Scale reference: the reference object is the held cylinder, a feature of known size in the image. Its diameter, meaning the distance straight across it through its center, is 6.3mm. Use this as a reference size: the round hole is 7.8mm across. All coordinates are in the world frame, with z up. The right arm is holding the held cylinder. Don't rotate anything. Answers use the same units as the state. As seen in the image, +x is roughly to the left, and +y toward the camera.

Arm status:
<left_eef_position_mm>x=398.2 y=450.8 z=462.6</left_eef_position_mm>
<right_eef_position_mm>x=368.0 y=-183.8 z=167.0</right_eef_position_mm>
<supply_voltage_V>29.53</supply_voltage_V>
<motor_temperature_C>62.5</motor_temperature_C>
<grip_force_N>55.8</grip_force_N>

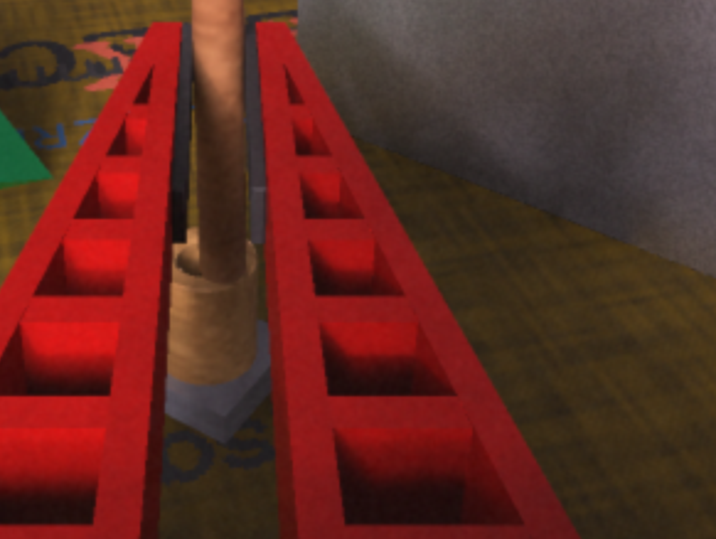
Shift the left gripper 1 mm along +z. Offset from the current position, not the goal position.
x=0.0 y=0.0 z=1.0
